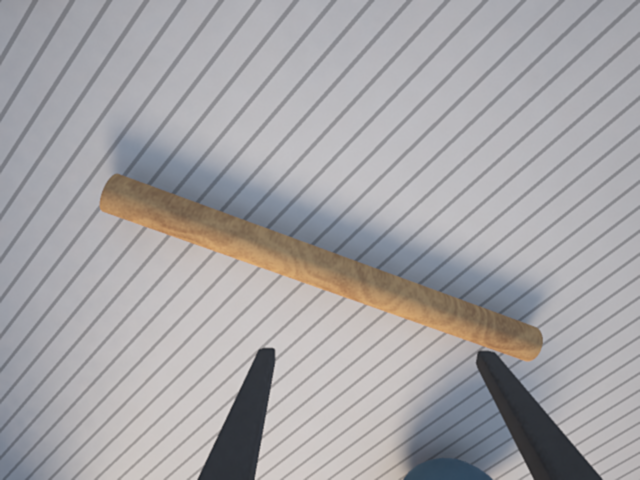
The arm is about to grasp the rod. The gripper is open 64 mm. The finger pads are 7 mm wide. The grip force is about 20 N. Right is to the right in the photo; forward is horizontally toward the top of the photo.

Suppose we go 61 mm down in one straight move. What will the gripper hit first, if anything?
The rod
